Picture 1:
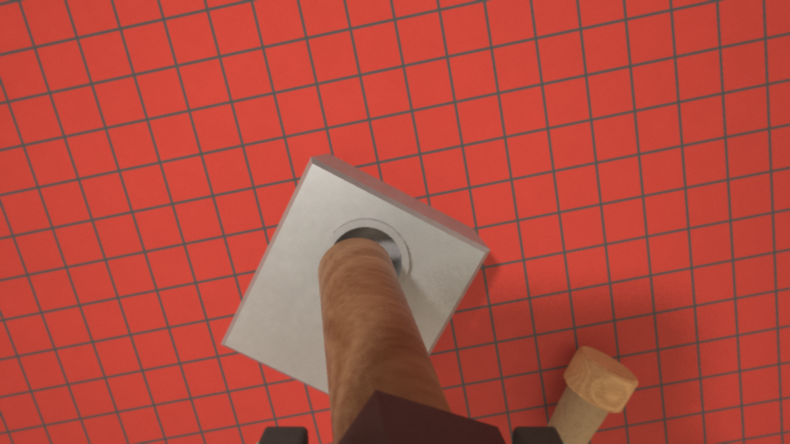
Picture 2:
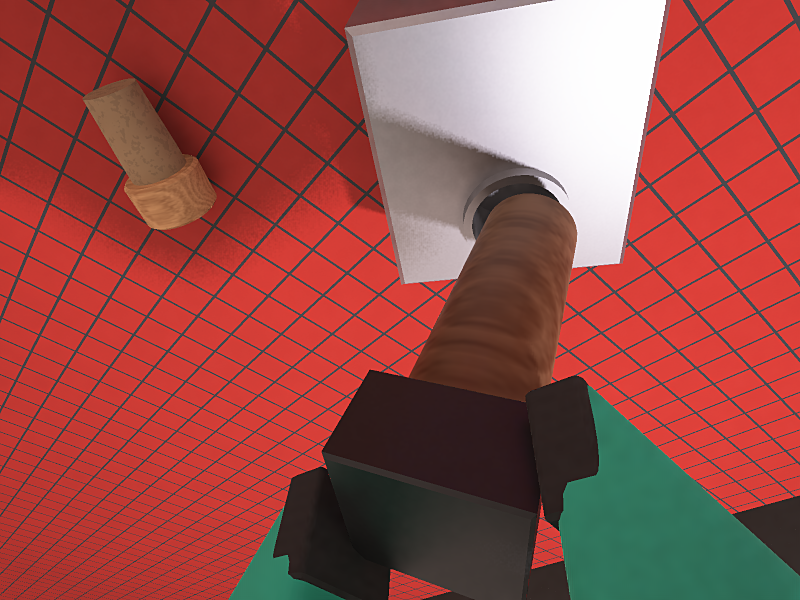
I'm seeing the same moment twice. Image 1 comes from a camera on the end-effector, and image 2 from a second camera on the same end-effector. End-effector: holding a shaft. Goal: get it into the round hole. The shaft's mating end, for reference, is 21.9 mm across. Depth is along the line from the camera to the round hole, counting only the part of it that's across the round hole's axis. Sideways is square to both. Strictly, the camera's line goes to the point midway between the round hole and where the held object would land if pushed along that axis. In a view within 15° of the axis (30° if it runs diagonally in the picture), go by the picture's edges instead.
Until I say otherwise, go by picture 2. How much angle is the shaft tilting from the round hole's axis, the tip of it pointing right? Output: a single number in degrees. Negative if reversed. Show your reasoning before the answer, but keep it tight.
Tip at (529, 235)
50 mm back along its center line: (479, 382)
If it were straight, that would be at (573, 411)
The difference has a component of 83.1 px left
At about 6.2 px/mm, that's 83.1 / 6.2 = 13.4 mm
Its rear end leans asin(13.4 / 50) = 16° that way, so its tip points right
=> 16

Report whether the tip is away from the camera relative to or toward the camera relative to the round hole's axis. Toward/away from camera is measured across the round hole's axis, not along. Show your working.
Picture 2: tip at (529, 235), round hole at (516, 223)
Picture 1: tip at (355, 271), round hole at (365, 262)
Let g be the gap along the axis, d the offset away from picture 2's camera, and s the offset to the right in picture 2
s ≈ 2.2 mm
In picture 2 it looks 3.6 mm out along the axis: 0.57 g + 0.82 d - 0.01 s = 3.6
In picture 1 it looks 3.1 mm out along the axis: 0.28 g - 0.96 d - 0.03 s = 3.1
Solving: g = 7.8 mm, d = -1.0 mm
=> Toward

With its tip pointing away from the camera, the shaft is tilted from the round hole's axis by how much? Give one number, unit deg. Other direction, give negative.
10
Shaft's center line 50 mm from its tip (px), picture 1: (386, 401)
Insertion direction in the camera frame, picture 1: [0.00, -0.19, 0.98]
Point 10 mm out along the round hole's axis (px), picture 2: (522, 246)
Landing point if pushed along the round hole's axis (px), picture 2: (524, 217)
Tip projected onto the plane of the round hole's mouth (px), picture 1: (357, 263)
